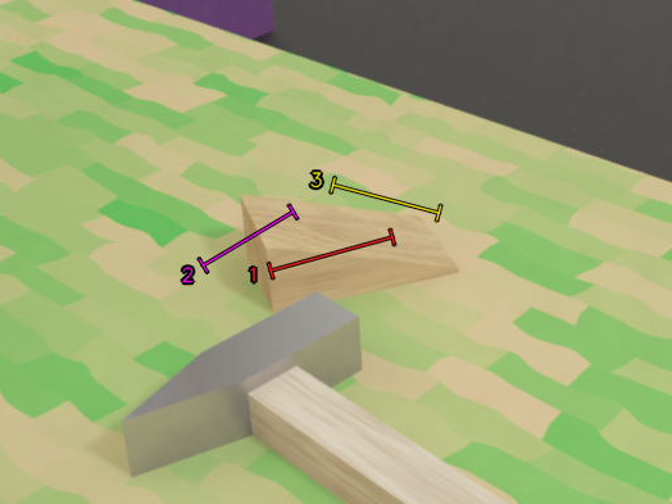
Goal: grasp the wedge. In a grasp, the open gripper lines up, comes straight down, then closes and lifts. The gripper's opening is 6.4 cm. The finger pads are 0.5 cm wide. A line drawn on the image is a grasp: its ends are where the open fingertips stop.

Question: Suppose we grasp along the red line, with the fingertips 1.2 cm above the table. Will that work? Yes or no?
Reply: No
